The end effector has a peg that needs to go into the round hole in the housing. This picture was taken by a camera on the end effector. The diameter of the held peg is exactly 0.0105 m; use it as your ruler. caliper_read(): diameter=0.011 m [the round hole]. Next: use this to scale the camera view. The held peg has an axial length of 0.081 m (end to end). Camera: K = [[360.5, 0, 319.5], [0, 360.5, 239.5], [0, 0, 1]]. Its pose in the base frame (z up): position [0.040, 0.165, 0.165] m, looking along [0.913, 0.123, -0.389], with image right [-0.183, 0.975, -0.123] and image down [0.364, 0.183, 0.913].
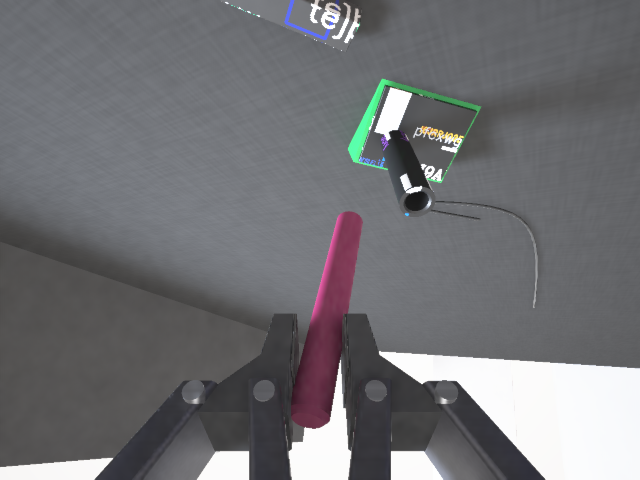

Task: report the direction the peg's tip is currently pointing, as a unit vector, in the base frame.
[0.43, 0.16, -0.89]
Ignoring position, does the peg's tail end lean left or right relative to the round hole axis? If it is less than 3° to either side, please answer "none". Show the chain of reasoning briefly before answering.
Tip at [350, 220]
50 mm back along its center line: [329, 317]
If it were straight, that would be at [361, 317]
The difference has a component of 30.5 px left
At about 3.3 px/mm, that's 30.5 / 3.3 = 9.2 mm
Its tail end leans asin(9.2 / 50) = 11° that way, so its tip points right
So: Left
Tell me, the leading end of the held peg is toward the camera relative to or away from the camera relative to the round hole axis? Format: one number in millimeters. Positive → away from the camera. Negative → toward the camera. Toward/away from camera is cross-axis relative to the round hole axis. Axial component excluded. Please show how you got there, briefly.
Tip at [350, 220], round hole at [417, 202]
Gap along the axis ≈ 23.3 mm
Pushed straight in, it lands at [346, 190]
Its miss has a component of 30.1 px toward the camera
Scale that way ≈ 1.83 px/mm
Offset = 30.1 / 1.83 = 16.4 mm
So: -16.4
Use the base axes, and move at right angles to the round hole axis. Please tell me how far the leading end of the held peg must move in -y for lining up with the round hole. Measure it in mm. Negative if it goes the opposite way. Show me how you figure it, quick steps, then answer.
Move right ≈ 29.6 mm, along [-0.44, 0.86, -0.26]
Move away from the camera ≈ 16.5 mm, along [0.75, 0.51, 0.41]
y: 29.6 × 0.86 + 16.5 × 0.51 = 33.9 mm
So: -33.9
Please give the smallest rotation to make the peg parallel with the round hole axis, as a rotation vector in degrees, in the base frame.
[-9, -4, -5]
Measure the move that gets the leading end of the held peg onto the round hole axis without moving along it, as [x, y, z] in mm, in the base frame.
[-0.6, 33.8, -1.0]
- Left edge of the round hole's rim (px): [405, 205]
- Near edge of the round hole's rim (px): [415, 192]
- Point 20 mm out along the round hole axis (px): [427, 227]
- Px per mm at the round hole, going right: 2.2
